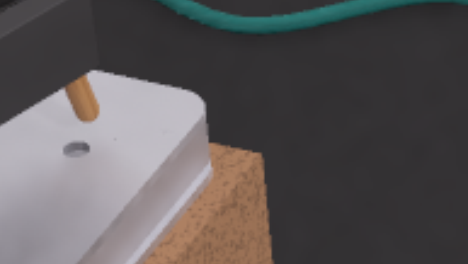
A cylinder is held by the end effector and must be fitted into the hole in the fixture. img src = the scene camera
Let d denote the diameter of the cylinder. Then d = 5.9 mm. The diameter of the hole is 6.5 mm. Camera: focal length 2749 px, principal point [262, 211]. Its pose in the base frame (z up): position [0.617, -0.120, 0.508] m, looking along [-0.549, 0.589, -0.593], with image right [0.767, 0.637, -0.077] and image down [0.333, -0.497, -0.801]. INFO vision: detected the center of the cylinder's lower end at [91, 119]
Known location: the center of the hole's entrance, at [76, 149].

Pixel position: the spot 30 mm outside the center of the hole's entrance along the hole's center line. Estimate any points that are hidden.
[60, 41]
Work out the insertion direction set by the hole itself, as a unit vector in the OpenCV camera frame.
[0.08, 0.80, 0.59]
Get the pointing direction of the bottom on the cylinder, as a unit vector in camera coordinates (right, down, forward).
[0.31, 0.77, 0.55]
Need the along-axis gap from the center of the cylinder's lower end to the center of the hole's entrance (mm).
5.2 mm
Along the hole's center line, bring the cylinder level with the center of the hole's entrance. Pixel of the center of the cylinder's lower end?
[94, 138]
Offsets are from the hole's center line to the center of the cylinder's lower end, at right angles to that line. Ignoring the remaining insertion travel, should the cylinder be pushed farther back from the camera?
No.
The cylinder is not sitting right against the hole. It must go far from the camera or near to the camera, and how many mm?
Near to the camera, by 3.5 mm.
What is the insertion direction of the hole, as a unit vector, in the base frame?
[0.00, 0.00, -1.00]
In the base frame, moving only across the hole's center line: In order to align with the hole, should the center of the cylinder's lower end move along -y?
yes
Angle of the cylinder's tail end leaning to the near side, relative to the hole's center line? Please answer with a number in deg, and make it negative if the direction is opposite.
-3
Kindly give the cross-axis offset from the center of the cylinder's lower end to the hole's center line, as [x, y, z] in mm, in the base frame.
[-0.5, -5.7, 0.0]
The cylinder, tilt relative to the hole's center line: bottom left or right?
right
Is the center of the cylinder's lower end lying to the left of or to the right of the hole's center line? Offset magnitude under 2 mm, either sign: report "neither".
right
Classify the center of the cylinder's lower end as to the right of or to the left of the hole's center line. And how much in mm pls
right, 4.5 mm
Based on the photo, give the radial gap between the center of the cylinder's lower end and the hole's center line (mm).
5.7 mm
